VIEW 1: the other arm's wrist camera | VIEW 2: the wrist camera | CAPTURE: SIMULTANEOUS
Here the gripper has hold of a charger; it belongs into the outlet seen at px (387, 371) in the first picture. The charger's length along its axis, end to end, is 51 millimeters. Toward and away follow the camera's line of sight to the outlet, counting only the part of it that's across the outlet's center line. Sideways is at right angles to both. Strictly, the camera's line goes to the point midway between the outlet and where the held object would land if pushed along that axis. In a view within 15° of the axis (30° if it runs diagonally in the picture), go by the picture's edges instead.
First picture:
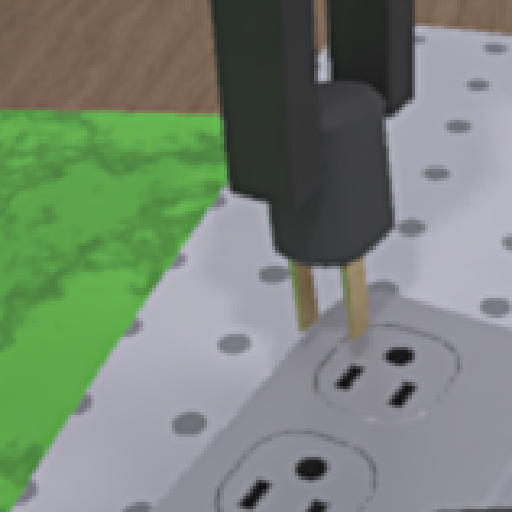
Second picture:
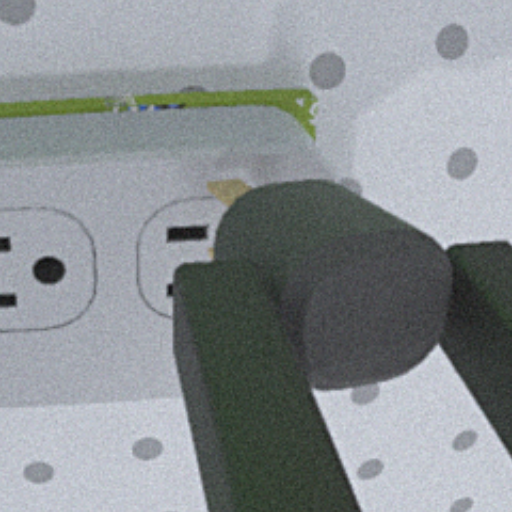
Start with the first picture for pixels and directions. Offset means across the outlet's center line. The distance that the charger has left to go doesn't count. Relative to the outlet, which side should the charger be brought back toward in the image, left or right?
Right
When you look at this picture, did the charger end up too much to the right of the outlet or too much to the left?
left
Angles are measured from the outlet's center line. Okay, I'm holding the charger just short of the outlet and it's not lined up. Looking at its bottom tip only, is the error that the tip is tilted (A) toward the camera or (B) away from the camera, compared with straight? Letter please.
A
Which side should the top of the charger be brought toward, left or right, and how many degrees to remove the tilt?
Right, 4°
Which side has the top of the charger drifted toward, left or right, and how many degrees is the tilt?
Left, 4°
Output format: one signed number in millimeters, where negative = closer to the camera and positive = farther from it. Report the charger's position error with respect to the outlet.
11
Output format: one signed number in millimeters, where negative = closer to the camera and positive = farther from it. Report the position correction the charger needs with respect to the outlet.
-11
